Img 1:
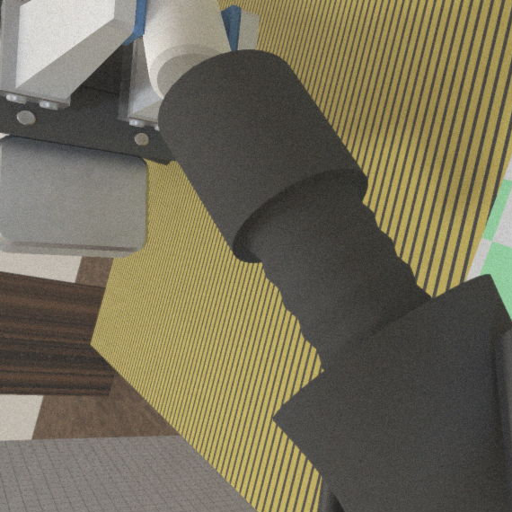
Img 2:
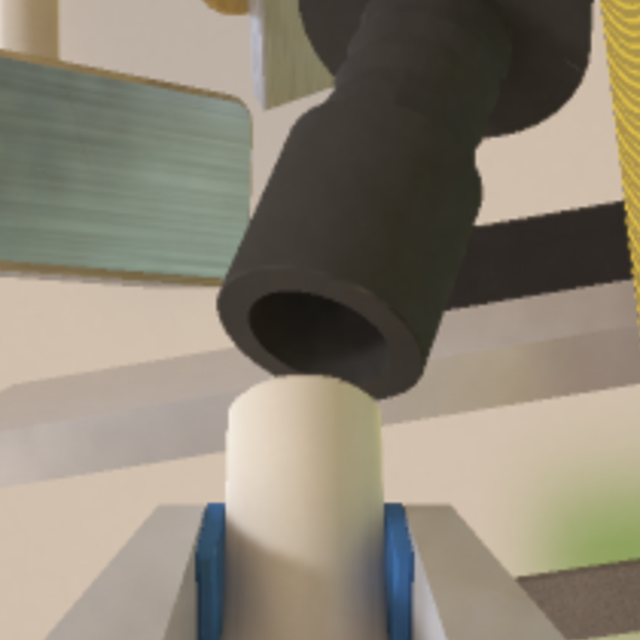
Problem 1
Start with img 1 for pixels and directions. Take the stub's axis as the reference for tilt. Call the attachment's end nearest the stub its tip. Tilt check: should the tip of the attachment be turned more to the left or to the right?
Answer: right

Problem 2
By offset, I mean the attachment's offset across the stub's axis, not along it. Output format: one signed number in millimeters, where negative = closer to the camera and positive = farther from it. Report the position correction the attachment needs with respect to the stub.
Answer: 5.8

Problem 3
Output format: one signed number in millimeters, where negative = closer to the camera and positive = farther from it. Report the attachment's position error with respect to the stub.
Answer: -5.8

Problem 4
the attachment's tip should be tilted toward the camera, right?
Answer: no

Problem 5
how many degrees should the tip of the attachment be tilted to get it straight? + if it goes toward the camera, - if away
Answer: -9°

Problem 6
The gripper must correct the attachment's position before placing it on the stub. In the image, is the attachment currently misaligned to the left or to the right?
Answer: To the right

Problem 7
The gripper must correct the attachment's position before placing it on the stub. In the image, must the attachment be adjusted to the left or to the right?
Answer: To the left

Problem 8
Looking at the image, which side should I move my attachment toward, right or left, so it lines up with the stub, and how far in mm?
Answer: Left, 4.6 mm
